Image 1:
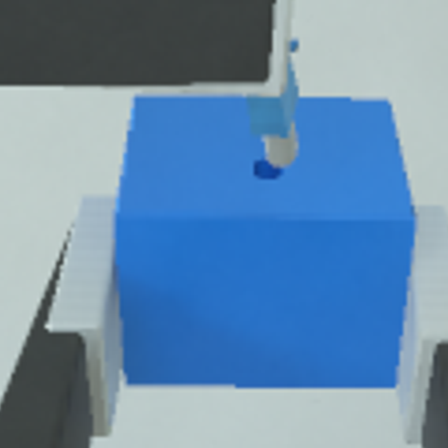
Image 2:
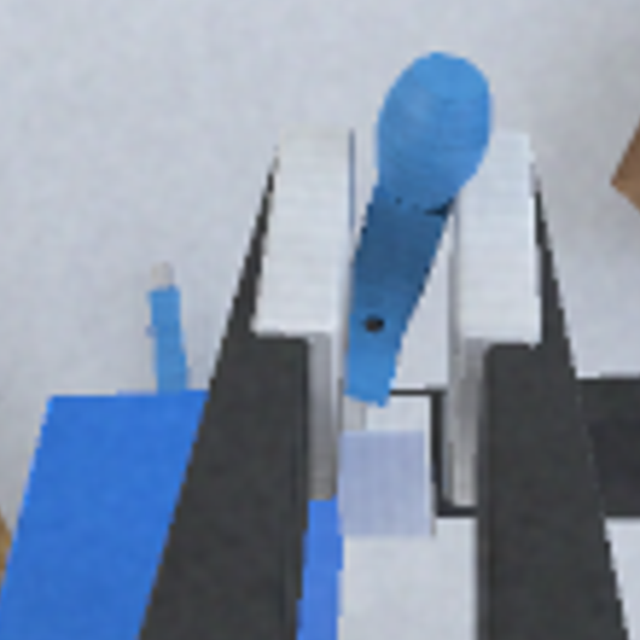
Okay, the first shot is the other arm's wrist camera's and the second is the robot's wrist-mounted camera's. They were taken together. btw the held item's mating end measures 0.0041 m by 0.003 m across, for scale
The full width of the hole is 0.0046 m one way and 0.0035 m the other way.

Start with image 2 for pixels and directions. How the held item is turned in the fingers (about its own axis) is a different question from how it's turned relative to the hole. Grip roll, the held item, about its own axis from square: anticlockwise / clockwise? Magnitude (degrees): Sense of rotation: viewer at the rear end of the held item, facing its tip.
Unclear from this view: somewhere between 21° clockwise and 11° anticlockwise. I'd look again from closer, or from another side.
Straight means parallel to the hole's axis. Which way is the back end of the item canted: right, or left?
It's canted right.
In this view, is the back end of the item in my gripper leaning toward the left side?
No
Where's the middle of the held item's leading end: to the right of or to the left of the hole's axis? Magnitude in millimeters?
14.5 mm right
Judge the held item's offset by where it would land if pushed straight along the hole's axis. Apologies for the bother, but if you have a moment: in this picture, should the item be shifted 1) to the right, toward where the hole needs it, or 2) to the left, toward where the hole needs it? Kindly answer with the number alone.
2
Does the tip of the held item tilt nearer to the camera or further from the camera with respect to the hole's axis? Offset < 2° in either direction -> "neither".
further
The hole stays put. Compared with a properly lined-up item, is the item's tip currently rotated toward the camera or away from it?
The tip is rotated 13° away from the camera.
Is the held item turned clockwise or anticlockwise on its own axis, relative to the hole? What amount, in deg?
Unclear from this view: somewhere between 25° clockwise and 8° anticlockwise. I'd look again from closer, or from another side.
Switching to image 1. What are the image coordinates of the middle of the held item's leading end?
(282, 153)
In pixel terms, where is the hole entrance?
(268, 169)
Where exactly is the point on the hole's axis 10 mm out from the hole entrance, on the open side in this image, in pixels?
(270, 94)
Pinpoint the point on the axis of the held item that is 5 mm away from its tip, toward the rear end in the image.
(276, 119)
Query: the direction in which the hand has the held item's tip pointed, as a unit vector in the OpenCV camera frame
[0.11, 0.61, 0.79]
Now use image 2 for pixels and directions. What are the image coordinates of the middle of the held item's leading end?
(346, 416)
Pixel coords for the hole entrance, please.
(207, 508)
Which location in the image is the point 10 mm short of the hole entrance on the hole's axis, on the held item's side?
(191, 438)
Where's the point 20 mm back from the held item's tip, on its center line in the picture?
(385, 288)
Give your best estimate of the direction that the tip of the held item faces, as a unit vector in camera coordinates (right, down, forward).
[-0.22, 0.65, 0.73]
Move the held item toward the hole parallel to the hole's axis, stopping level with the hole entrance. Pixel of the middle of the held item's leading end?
(357, 494)
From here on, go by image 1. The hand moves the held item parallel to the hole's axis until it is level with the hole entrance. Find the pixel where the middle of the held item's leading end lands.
(279, 239)
